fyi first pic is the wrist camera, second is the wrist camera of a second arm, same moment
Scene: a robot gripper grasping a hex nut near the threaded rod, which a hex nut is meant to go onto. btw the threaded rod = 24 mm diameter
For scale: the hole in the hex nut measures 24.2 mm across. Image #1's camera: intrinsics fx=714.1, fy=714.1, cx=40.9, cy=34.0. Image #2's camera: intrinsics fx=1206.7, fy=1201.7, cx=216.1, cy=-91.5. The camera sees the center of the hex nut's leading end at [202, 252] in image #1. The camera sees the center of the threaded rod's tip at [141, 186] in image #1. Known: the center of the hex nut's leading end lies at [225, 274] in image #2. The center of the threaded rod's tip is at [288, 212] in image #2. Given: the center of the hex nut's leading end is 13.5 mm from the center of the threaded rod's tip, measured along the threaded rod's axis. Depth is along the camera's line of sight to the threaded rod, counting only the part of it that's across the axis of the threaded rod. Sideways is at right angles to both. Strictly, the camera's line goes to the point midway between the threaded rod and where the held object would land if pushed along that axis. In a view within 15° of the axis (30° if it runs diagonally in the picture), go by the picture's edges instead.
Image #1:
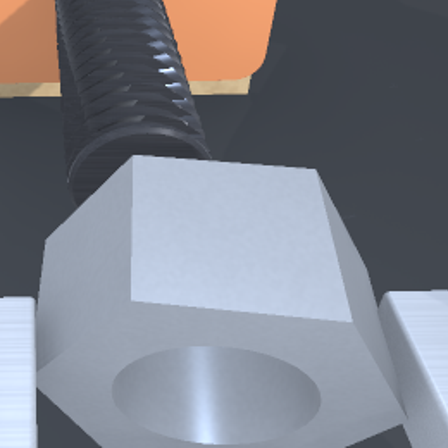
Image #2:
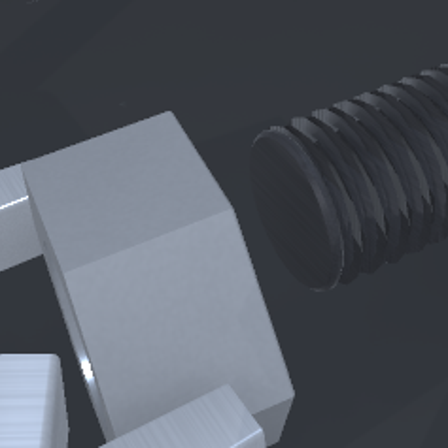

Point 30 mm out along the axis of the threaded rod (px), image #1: [174, 363]
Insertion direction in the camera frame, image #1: [-0.02, -0.54, 0.84]
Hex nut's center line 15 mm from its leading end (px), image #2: [115, 318]
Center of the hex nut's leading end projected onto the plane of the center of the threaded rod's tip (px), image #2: [314, 236]
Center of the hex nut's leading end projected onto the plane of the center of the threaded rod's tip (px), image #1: [185, 183]
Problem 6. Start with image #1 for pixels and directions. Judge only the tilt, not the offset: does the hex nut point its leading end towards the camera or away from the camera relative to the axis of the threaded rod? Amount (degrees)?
3.7° towards
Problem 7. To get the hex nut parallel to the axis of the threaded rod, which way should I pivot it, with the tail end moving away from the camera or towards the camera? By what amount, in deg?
3.7° towards
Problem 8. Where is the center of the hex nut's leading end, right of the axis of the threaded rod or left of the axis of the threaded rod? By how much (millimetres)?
7 mm right
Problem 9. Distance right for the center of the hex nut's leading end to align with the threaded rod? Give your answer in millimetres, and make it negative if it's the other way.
-7
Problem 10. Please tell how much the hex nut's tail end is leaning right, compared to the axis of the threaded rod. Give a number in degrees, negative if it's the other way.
-8.6
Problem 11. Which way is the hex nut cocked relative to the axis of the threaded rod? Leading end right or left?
Right
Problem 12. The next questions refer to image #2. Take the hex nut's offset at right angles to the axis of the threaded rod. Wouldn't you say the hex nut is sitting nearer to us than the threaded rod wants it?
Yes
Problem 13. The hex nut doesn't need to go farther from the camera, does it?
Yes, it does.
